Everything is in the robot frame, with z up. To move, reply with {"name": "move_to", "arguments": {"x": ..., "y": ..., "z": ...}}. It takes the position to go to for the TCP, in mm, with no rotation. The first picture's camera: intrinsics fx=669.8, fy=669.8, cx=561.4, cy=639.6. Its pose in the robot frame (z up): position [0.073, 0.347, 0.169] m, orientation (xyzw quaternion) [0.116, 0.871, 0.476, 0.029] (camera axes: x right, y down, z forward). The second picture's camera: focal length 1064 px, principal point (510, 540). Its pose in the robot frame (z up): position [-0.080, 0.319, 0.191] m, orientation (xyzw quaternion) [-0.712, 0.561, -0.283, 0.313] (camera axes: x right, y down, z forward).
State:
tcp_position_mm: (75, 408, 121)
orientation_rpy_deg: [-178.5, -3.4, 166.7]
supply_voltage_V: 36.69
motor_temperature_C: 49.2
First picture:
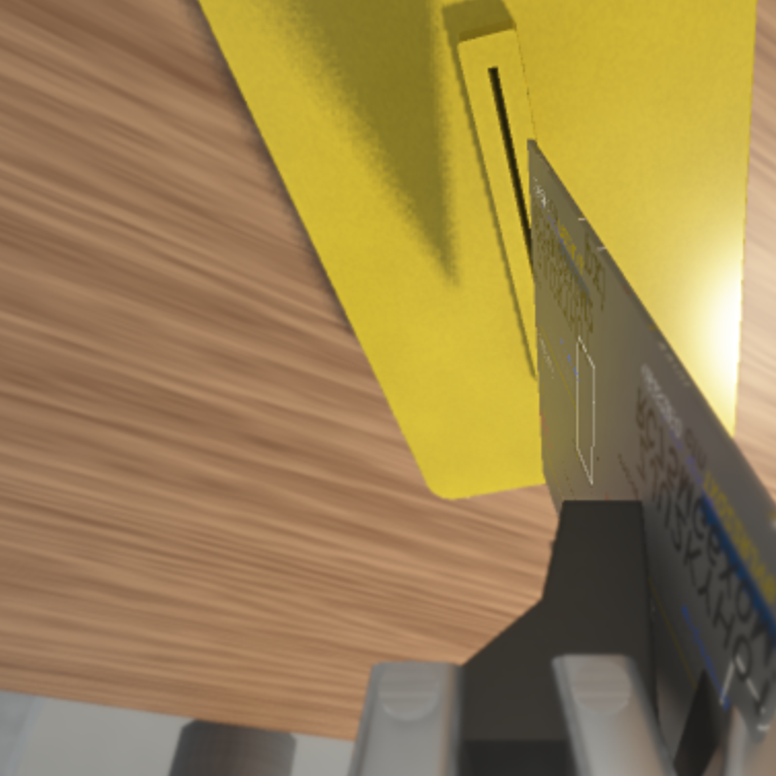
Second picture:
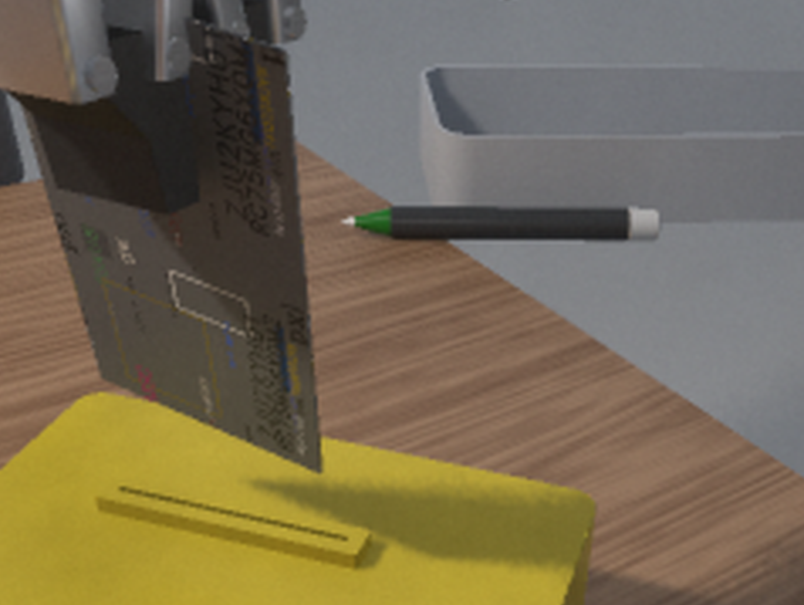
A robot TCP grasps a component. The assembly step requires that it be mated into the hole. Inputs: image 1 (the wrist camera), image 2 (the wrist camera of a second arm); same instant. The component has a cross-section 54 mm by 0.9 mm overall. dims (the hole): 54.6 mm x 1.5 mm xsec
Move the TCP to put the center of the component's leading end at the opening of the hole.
{"name": "move_to", "arguments": {"x": 75, "y": 406, "z": 98}}

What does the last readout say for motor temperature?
49.2 C
